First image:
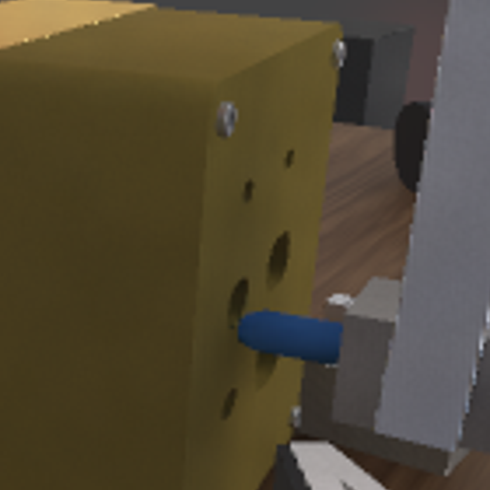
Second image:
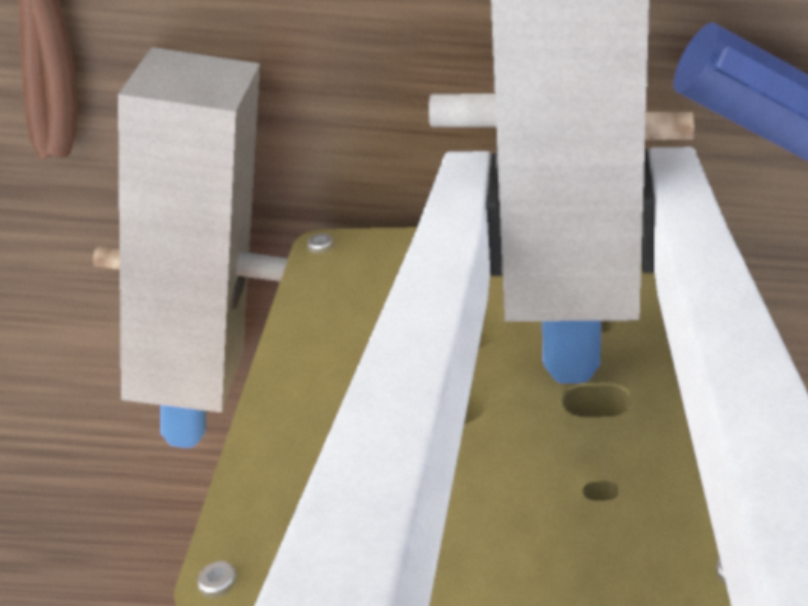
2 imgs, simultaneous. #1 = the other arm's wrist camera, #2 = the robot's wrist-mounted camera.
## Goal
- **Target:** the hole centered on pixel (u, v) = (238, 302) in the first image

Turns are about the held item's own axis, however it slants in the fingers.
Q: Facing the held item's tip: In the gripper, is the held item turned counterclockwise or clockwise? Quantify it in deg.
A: 0.0 degrees
